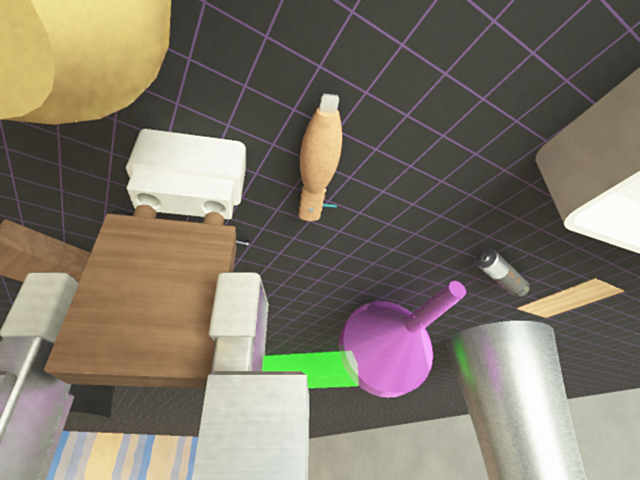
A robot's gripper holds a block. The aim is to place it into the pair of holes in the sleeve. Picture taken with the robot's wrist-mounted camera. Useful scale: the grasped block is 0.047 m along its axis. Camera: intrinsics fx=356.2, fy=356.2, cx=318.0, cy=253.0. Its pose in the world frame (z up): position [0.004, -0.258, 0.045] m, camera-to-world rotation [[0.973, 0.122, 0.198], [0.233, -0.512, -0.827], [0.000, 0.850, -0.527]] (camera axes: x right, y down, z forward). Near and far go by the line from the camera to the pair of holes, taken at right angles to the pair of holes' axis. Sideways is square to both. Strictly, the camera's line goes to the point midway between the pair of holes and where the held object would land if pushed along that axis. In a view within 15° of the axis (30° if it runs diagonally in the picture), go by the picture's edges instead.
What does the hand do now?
Move the block 0.0023 m farther from the camera. Then slide it straight in.
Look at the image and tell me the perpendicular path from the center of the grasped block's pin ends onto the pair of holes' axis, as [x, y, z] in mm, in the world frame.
[-1.0, -2.1, 0.0]
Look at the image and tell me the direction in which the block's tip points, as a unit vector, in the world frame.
[0.00, -0.01, -1.00]
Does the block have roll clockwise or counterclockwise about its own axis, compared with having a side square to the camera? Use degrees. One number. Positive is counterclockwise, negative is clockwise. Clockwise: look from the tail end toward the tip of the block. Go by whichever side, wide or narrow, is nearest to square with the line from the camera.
+16
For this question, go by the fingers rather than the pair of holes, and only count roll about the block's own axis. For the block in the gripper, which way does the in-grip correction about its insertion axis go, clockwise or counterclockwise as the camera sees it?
counterclockwise
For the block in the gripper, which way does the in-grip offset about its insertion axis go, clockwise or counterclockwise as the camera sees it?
clockwise
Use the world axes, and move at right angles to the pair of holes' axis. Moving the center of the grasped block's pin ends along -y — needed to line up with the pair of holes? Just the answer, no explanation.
yes
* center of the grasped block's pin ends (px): (181, 212)
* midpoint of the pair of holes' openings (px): (181, 205)
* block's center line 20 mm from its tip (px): (165, 272)
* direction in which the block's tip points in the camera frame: [0.00, -0.84, 0.54]
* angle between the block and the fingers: 1°
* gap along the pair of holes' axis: 0.0044 m
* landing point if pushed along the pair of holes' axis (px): (184, 201)
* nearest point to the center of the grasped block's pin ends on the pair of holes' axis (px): (178, 216)
